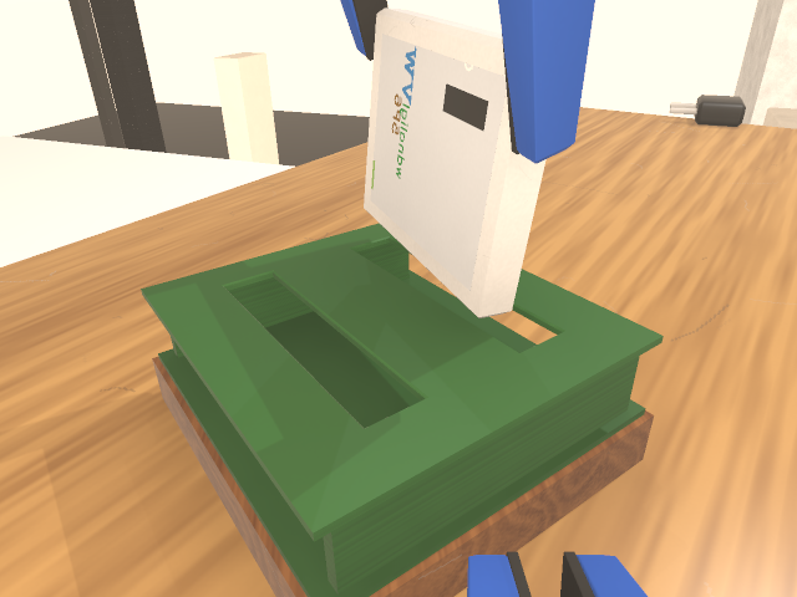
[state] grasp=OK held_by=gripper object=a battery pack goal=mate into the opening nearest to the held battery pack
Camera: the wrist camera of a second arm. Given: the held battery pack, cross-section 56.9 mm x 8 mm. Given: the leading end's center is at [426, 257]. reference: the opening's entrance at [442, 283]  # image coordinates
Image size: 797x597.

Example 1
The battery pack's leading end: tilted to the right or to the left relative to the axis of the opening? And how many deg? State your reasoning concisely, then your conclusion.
Leading end at [426, 257]
30 mm back along its center line: [442, 128]
If it were straight, that would be at [427, 127]
The difference has a component of 15.9 px to the right
At about 4.8 px/mm, that's 15.9 / 4.8 = 3.3 mm
Its back end leans asin(3.3 / 30) = 6° that way, so its leading end points to the left
So: 6° left

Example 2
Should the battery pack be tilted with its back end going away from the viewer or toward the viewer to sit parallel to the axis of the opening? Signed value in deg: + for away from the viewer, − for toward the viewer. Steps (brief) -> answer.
Leading end at [426, 257]
30 mm back along its center line: [442, 128]
If it were straight, that would be at [427, 127]
The difference has a component of 0.6 px toward the viewer
At about 1.09 px/mm, that's 0.6 / 1.09 = 0.6 mm
Its back end leans asin(0.6 / 30) = 1° that way, so its leading end points away from the viewer
So: 1

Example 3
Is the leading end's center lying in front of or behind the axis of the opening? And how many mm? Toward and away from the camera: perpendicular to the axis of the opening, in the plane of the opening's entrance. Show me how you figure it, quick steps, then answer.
Leading end at [426, 257], opening at [442, 283]
Gap along the axis ≈ 5.5 mm
Pushed straight in, it lands at [426, 277]
Its miss has a component of 5.6 px away from the viewer
Scale that way ≈ 1.93 px/mm
Offset = 5.6 / 1.93 = 2.9 mm
So: 2.9 mm behind

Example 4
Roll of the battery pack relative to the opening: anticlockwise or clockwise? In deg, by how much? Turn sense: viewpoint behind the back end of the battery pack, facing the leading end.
10° clockwise
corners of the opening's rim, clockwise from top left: [351, 247], [389, 236], [563, 330], [519, 351]
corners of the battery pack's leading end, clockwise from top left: [370, 214], [387, 212], [500, 314], [479, 318]
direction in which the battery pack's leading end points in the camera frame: [-0.09, 0.86, 0.51]
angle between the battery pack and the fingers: 22°
